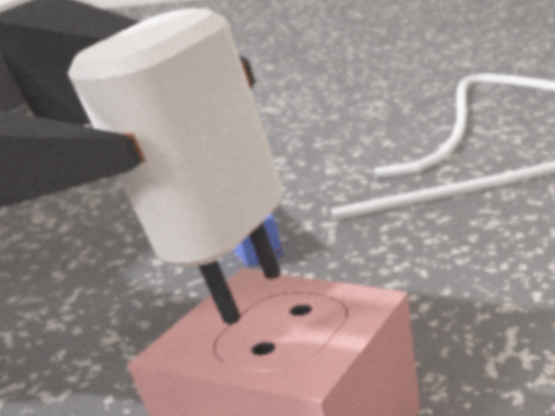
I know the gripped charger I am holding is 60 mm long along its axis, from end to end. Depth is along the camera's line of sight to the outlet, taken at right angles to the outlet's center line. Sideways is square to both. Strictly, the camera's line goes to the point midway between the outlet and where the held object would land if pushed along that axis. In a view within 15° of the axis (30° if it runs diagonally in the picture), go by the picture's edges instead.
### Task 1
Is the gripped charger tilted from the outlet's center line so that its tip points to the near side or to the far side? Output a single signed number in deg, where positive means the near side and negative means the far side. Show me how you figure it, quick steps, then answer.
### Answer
If it were straight, the gripped charger would be seen about 61° from end-on
It's seen about 60° from end-on
Its tail end leans 61 - 60 = 1° to the near side, so its tip points to the far side
Final answer: -1
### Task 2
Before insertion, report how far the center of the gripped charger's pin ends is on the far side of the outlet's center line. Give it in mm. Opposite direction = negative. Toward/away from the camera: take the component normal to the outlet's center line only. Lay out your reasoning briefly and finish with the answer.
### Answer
Tip at x=254, y=297, outlet at x=282, y=328
Gap along the axis ≈ 13.7 mm
Pushed straight in, it lands at x=266, y=343
Its miss has a component of 11.2 px to the near side
Scale that way ≈ 2.05 px/mm
Offset = 11.2 / 2.05 = 5.5 mm
Final answer: -5.5
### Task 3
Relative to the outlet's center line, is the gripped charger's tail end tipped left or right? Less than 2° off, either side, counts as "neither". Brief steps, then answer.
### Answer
Tip at x=254, y=297
50 mm back along its center line: x=169, y=88
If it were straight, that would be at x=197, y=82
The difference has a component of 28.2 px left
At about 5.27 px/mm, that's 28.2 / 5.27 = 5.4 mm
Its tail end leans asin(5.4 / 50) = 6° that way, so its tip points right
Final answer: Left
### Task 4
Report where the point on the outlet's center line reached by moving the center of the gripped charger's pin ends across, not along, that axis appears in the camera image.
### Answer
x=271, y=283
